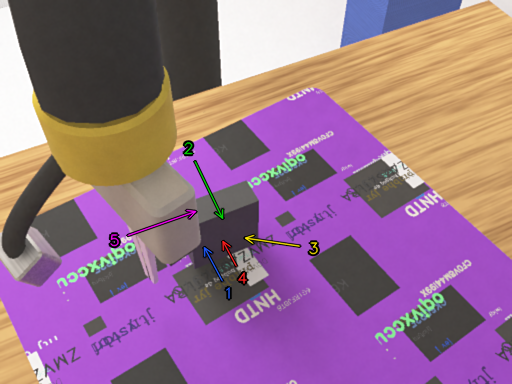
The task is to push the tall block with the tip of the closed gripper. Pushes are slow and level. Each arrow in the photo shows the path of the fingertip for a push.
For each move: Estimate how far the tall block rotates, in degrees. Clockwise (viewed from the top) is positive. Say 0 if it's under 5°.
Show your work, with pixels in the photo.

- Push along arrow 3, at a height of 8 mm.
Center of mass: (220, 225)
Path: (299, 246) to (245, 238)
Looking along the push, its line passes 7 mm right of the center of mass.
Pushing on the right turns it counterclockwise.
Answer: -10
